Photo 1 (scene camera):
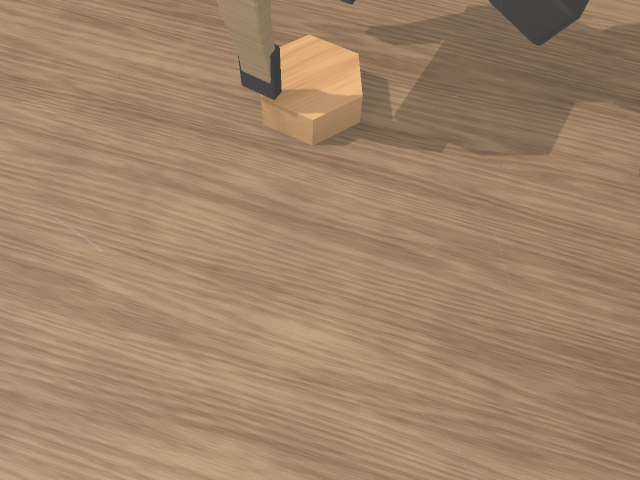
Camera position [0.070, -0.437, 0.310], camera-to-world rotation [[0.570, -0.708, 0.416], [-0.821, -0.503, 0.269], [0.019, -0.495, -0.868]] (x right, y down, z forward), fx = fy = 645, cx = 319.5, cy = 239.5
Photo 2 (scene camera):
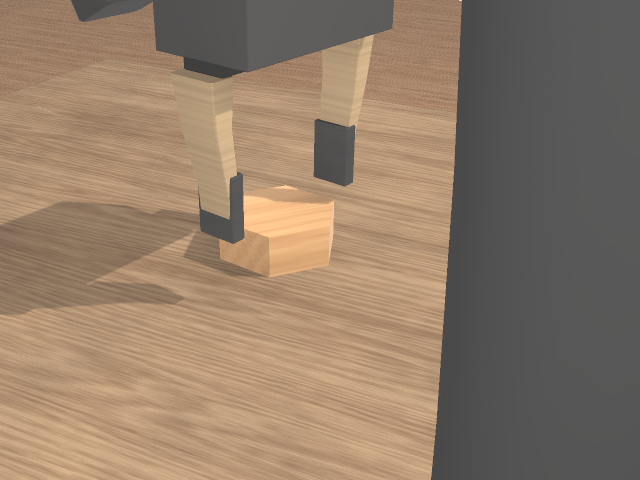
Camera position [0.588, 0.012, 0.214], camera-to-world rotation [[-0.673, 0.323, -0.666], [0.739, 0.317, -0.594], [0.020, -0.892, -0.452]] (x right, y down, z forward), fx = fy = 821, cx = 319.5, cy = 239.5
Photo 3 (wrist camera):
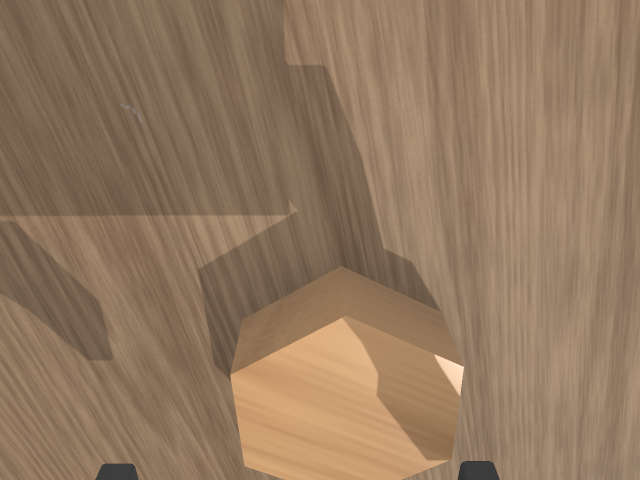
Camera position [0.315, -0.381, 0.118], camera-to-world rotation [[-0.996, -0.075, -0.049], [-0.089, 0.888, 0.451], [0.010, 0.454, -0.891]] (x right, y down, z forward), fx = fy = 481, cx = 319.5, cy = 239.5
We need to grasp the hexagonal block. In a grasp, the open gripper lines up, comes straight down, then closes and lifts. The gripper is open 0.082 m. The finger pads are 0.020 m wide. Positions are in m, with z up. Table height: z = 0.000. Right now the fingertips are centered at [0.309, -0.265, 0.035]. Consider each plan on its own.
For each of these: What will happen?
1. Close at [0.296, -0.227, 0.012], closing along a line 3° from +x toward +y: The fingers miss it, and close on air.
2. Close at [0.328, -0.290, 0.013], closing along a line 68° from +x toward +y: It slips out as the fingers close.
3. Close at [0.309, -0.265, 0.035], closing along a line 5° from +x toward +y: The fingers miss it, and close on air.
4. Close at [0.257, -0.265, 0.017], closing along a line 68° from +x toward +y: It slips out as the fingers close.
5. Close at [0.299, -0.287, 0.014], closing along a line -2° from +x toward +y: It's held firmly, and lifts cleanly.
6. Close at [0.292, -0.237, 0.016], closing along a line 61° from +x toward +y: A finger hits the hexagonal block on the way in.
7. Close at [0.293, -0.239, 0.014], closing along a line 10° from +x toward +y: A finger catches its edge, and pushes it aside.
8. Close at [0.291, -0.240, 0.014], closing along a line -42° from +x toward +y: A finger hits the hexagonal block on the way in.
